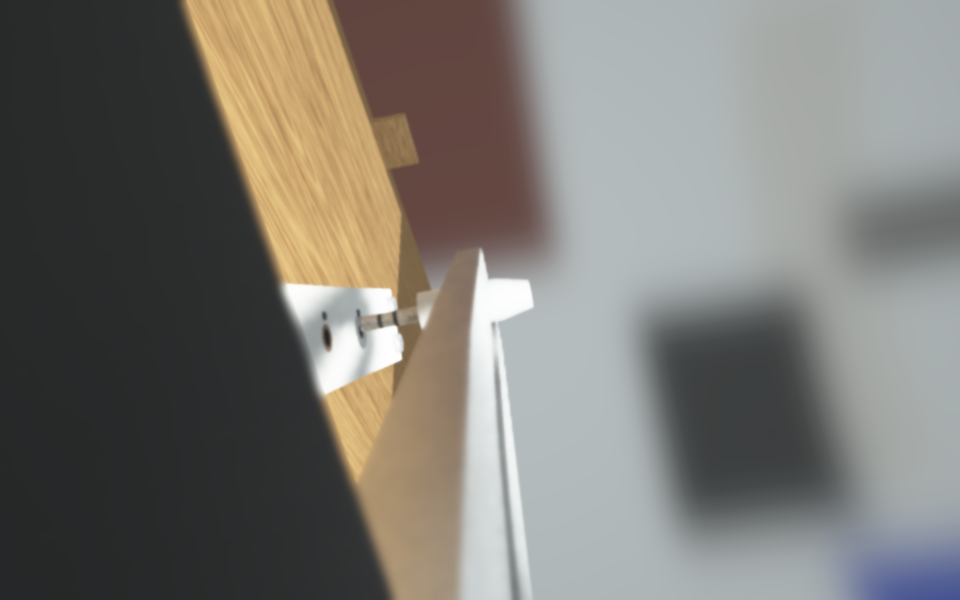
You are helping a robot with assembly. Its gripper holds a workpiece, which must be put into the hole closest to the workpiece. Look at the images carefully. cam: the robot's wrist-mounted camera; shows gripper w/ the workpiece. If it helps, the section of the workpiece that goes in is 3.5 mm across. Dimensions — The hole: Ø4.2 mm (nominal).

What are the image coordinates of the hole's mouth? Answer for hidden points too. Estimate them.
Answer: (327, 338)
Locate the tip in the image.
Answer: (361, 324)
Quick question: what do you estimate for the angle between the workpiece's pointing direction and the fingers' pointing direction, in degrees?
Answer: 90°
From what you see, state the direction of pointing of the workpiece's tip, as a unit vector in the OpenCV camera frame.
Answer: [-0.98, 0.18, 0.08]
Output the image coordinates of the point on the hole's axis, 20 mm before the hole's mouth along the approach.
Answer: (416, 323)
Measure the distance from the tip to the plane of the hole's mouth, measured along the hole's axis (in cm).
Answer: 0.7 cm
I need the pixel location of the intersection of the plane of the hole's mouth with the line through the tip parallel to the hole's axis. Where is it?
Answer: (331, 329)
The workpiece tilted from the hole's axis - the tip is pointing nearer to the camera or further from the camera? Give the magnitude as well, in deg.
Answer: nearer, 1°
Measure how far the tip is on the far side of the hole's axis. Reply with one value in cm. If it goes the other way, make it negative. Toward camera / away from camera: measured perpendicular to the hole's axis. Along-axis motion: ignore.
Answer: 0.4
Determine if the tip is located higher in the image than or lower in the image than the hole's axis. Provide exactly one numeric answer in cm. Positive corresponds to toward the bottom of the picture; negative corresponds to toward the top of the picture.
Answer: -0.2
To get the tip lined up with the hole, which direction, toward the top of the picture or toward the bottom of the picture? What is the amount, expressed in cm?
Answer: down, 0.2 cm
